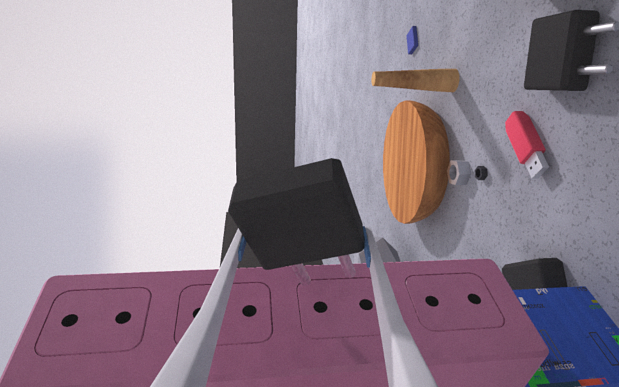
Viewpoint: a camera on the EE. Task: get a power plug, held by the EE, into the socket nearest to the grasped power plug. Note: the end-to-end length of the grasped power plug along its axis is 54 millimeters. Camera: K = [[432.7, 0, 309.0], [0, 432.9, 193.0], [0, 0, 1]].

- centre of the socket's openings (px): (343, 305)
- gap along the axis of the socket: 8.0 mm
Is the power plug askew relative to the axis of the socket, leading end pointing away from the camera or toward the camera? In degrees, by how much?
7.8 deg away
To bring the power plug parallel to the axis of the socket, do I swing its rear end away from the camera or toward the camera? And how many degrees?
7.8 deg away
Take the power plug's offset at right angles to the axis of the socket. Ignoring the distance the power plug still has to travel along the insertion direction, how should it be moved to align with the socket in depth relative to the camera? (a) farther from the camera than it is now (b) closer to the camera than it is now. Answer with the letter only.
b
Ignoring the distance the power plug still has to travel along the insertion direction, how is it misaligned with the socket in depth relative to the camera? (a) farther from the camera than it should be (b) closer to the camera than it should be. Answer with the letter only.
a
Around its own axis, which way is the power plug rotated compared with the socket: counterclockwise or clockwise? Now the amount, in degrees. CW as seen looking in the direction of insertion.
8.7 deg clockwise
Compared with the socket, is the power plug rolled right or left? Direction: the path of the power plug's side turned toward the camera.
left
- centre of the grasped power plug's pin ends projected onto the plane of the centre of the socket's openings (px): (326, 291)
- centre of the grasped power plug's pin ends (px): (328, 278)
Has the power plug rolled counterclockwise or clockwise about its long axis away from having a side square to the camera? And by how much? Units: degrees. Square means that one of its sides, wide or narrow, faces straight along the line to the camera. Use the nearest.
19.7 deg clockwise
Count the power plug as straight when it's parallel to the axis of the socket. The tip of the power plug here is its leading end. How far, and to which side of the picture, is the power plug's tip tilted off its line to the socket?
21.2° to the right
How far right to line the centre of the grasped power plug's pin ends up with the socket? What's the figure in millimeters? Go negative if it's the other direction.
7.9
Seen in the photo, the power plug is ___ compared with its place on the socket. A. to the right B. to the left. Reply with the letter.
B
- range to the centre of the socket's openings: 18.3 cm
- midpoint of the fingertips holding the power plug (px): (305, 227)
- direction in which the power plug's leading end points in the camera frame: [0.31, 0.71, 0.63]
